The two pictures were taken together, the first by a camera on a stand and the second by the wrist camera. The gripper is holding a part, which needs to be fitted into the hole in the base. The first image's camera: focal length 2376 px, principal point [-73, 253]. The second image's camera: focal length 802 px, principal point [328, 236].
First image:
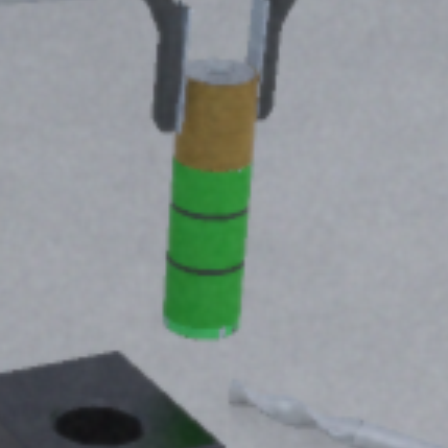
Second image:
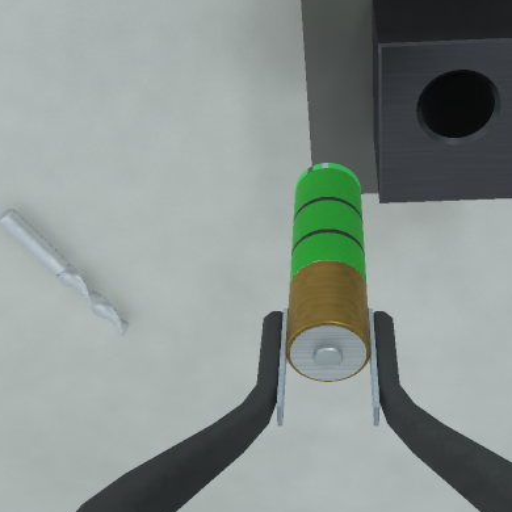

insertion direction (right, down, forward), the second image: [0.00, -0.60, 0.80]
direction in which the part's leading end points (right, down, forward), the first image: [-0.02, 0.91, 0.42]
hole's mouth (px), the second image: [458, 108]

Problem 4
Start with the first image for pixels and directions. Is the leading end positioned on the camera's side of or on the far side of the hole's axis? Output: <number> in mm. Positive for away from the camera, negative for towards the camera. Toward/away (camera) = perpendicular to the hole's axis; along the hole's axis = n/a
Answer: 27.1

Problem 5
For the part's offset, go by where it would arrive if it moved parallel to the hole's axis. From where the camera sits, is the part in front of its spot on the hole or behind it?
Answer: behind
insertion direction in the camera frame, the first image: [-0.02, 0.91, 0.42]
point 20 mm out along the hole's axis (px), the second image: [472, 156]
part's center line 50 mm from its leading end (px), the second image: [328, 354]

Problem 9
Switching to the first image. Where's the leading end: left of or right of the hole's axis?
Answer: right

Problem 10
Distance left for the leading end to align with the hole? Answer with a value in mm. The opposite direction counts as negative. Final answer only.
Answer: 17.2
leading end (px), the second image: [327, 189]
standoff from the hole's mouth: 7.3 mm
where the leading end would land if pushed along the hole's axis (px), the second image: [327, 172]
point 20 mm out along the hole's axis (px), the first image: [104, 320]
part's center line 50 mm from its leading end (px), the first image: [219, 70]
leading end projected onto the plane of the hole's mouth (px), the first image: [198, 359]
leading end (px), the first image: [200, 324]
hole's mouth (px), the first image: [99, 422]
